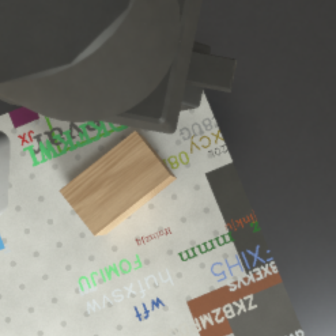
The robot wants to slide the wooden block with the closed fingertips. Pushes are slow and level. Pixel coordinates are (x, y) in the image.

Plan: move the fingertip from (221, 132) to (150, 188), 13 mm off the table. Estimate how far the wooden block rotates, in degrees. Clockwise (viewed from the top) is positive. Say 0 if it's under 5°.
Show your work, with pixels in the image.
In the image, it goes mostly left.
The center of mass is at (120, 184).
The push's line passes below the center of mass.
Pushing left, below the center of mass, turns it clockwise.
Answer: 31
